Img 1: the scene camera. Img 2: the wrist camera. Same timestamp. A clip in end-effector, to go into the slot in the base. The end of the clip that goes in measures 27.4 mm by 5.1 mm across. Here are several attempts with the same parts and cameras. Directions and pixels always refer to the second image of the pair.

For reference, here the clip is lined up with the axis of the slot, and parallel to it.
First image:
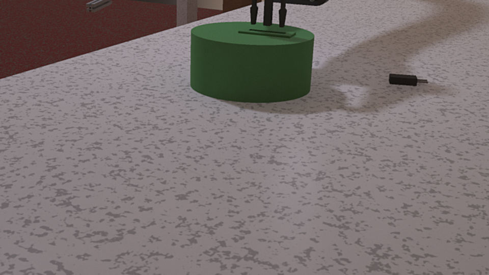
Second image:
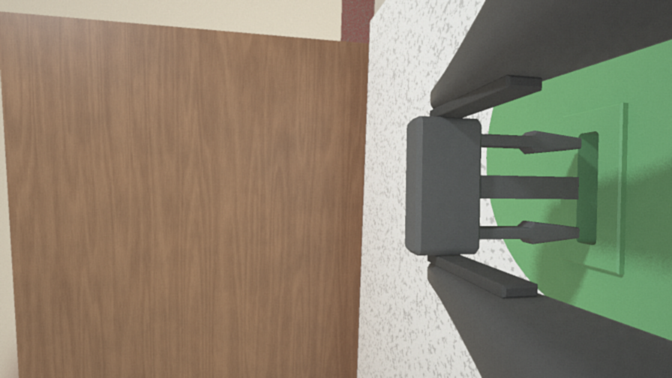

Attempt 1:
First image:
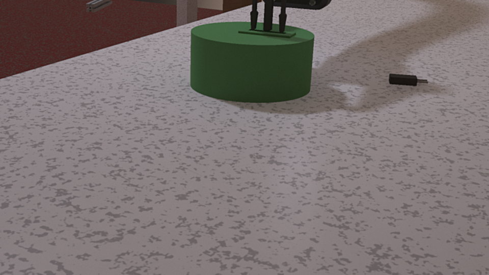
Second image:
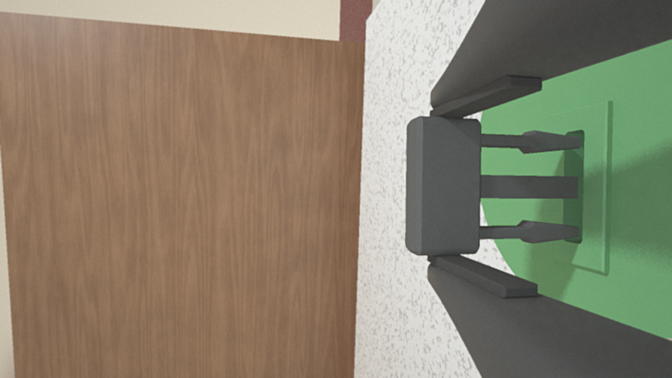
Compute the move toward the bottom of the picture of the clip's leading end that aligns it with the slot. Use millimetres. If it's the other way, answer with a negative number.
-0.2
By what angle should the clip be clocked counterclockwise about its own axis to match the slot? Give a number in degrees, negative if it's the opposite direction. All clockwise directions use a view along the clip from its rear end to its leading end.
0.0

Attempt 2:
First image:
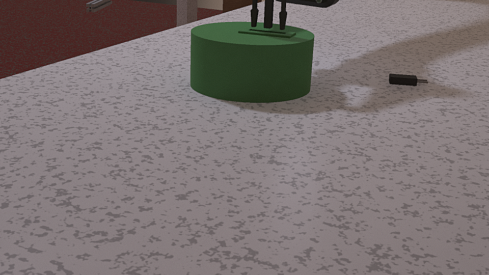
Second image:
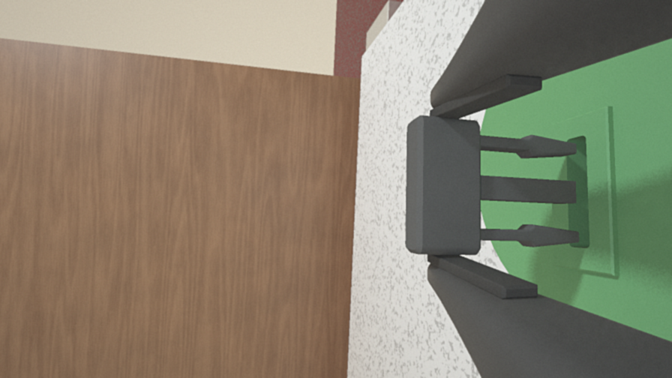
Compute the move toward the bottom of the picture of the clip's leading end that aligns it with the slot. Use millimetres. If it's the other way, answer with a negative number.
-0.4
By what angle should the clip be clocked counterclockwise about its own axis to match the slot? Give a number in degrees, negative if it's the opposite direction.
0.0

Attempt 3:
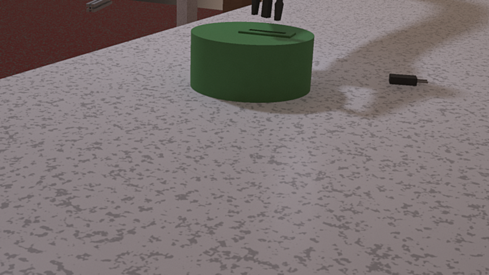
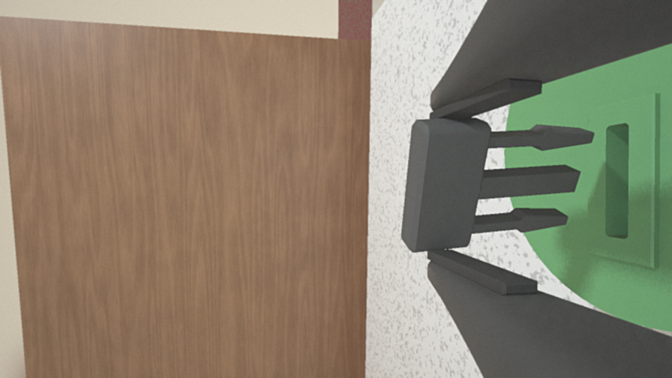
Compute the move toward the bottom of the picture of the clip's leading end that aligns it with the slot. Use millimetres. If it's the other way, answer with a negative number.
0.9
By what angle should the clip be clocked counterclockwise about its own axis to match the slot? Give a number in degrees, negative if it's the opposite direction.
22.9

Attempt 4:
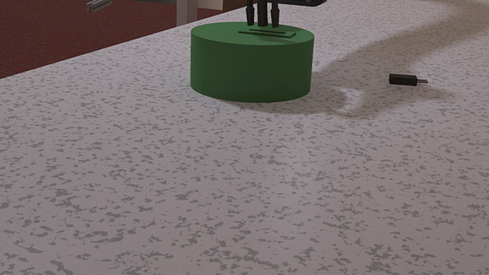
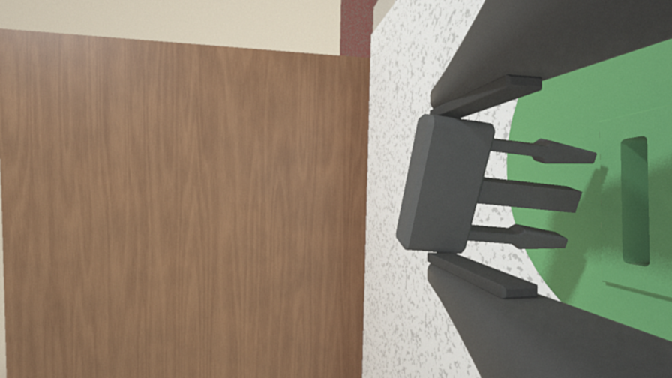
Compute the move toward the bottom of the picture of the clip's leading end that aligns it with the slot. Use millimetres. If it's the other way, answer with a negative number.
0.2
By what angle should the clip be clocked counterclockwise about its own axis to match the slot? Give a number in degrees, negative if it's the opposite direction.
18.2

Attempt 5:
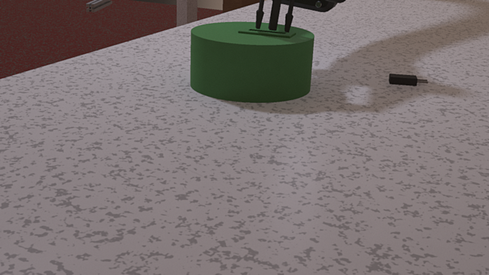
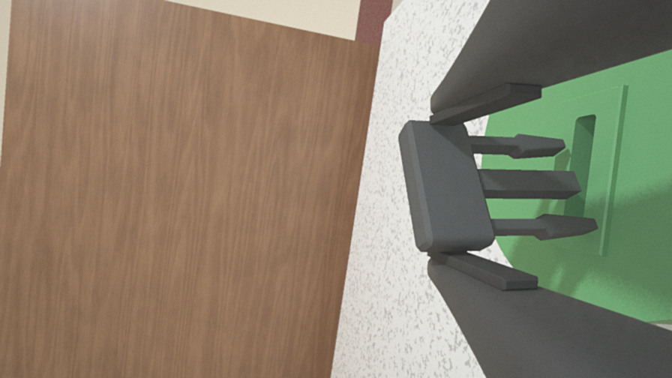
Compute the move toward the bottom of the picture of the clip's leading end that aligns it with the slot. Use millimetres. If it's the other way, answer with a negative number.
-3.7
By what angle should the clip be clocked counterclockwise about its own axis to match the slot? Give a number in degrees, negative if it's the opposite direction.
-26.4
